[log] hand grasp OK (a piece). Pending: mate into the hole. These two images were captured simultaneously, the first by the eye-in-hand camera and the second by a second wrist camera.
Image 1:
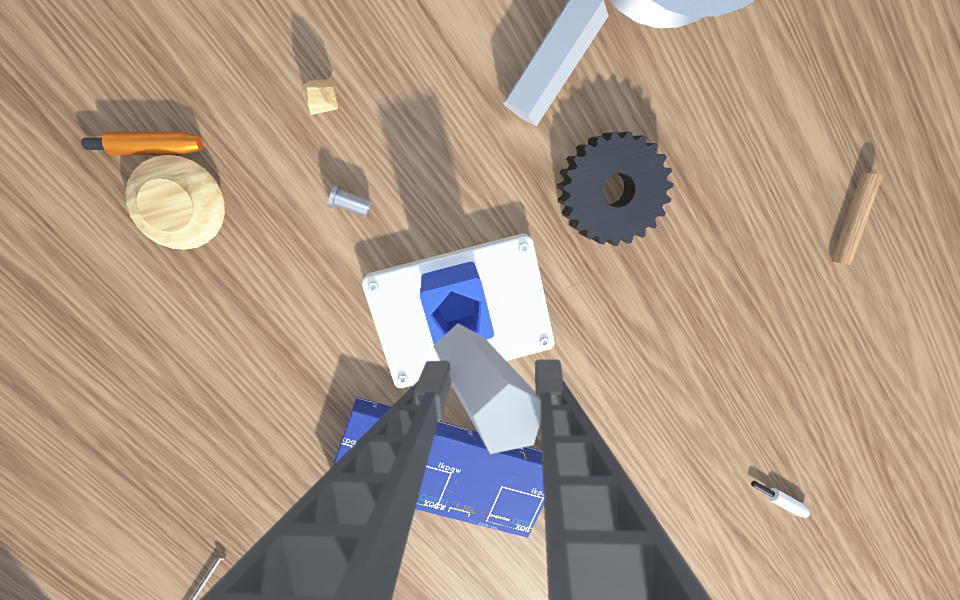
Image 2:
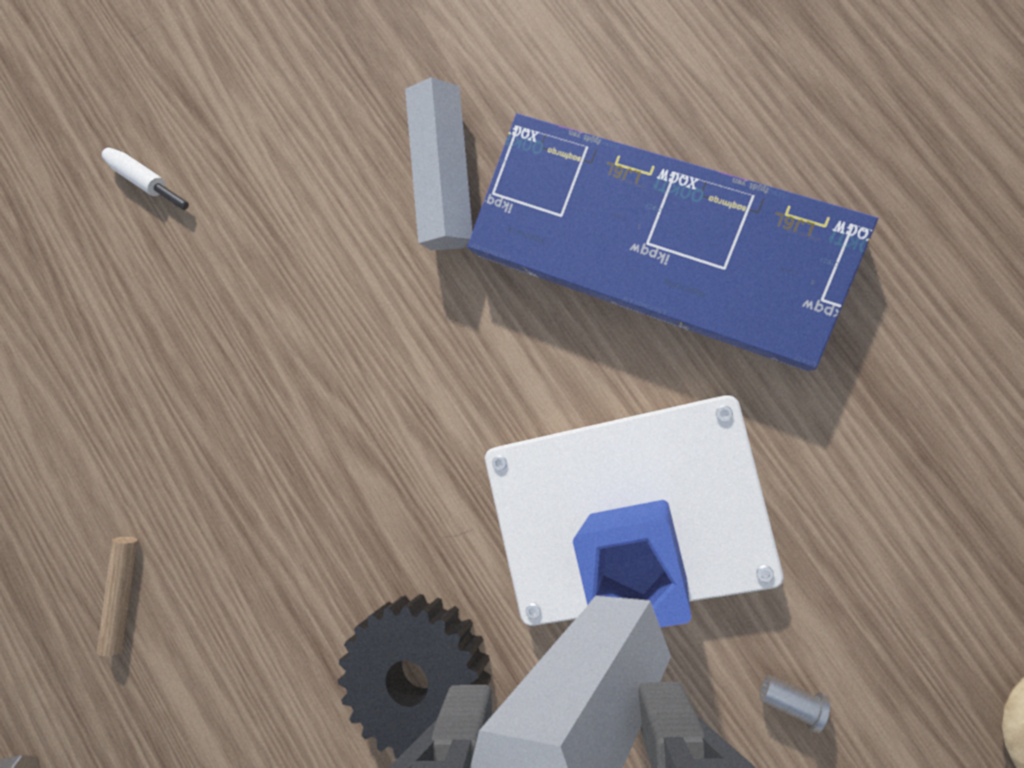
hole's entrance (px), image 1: (457, 315)
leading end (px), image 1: (460, 350)
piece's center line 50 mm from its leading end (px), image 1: (501, 407)
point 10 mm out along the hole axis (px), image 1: (458, 322)
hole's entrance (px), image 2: (630, 578)
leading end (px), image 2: (624, 636)
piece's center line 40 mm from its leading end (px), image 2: (564, 731)
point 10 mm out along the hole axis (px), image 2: (628, 588)
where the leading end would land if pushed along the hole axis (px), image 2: (634, 581)
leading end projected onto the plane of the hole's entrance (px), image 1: (455, 314)

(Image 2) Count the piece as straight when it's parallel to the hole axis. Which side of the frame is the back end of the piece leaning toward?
Left

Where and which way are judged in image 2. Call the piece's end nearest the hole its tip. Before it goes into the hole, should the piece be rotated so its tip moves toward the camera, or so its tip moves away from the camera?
It should be rotated so its tip moves away from the camera.

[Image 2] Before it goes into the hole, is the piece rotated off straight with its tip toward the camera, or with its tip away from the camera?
It's rotated with its tip toward the camera.

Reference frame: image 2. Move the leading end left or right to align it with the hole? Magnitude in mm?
left, 1.4 mm

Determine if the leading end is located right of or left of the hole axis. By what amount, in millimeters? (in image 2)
right, 1.4 mm

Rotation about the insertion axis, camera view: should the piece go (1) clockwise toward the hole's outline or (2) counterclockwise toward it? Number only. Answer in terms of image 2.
2

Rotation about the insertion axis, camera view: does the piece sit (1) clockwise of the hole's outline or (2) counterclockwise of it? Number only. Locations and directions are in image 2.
1

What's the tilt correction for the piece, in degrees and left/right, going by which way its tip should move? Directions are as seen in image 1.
11° right

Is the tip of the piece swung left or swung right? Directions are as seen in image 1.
It's swung left.

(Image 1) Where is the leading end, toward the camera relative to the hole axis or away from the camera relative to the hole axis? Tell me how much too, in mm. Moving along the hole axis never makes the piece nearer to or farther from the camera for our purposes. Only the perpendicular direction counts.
toward, 0.9 mm

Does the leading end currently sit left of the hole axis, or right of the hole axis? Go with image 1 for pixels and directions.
left

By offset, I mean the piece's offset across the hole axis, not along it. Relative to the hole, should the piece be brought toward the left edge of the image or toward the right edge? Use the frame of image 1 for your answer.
It should be brought toward the right edge.
